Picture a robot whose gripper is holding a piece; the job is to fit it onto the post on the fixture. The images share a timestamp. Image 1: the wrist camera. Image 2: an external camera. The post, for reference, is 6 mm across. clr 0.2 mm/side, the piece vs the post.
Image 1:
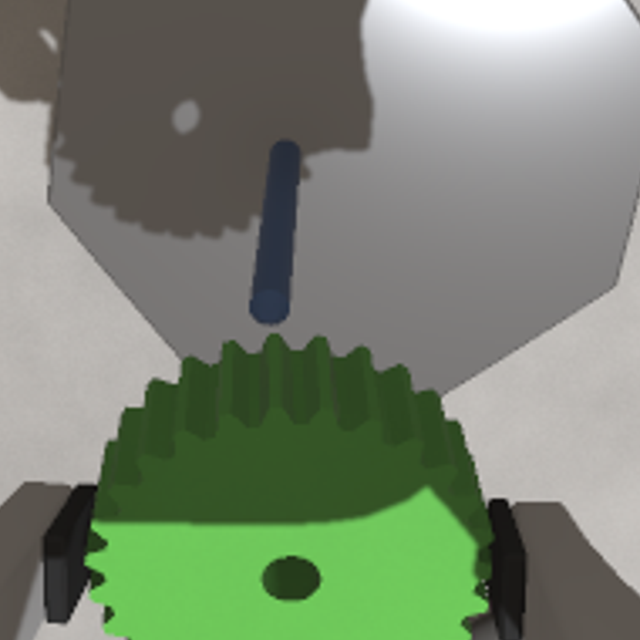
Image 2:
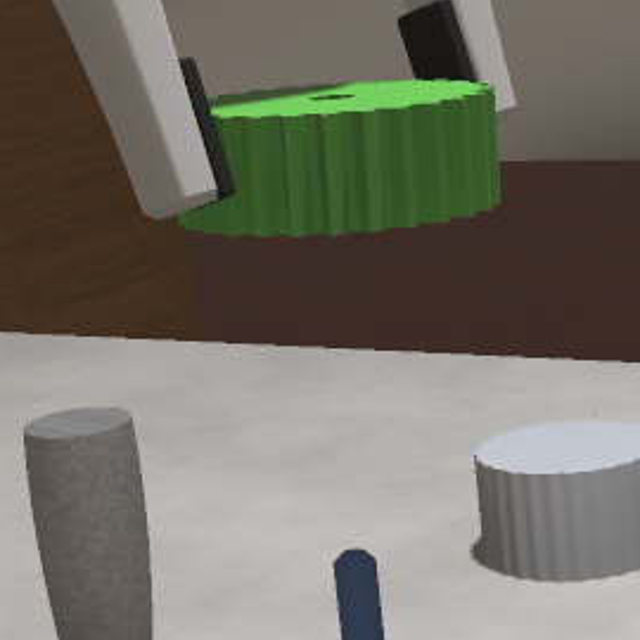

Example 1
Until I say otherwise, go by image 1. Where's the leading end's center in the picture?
[287, 497]
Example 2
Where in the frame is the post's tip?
[269, 312]
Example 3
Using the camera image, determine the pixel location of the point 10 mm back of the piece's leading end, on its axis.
[290, 549]
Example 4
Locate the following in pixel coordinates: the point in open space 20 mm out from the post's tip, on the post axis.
[262, 381]
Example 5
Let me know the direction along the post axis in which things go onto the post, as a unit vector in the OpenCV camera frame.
[-0.05, -0.27, 0.96]
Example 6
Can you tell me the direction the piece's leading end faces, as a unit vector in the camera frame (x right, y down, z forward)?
[-0.10, -0.27, 0.96]
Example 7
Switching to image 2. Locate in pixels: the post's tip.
[353, 552]
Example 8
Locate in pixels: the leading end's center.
[339, 210]
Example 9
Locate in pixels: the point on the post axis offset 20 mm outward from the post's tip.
[338, 412]
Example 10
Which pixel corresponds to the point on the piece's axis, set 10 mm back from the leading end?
[334, 136]
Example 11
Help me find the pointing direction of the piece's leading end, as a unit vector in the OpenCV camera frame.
[0.07, 0.98, 0.19]
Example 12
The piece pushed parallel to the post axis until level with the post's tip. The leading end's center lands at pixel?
[374, 543]
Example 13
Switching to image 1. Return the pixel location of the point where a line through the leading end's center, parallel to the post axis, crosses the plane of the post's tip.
[298, 311]
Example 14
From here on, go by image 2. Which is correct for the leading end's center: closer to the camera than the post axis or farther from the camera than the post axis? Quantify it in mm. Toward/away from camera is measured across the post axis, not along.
3 mm farther
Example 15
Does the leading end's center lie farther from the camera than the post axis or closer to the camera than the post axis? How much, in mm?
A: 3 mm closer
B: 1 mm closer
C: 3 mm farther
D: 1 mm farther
C
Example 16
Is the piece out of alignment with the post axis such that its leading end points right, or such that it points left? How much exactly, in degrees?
2° left
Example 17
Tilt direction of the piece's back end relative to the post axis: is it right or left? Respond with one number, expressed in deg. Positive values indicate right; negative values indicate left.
2
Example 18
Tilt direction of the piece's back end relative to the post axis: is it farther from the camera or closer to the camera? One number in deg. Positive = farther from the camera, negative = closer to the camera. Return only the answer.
2
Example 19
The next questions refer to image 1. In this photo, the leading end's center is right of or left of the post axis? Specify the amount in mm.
4 mm right
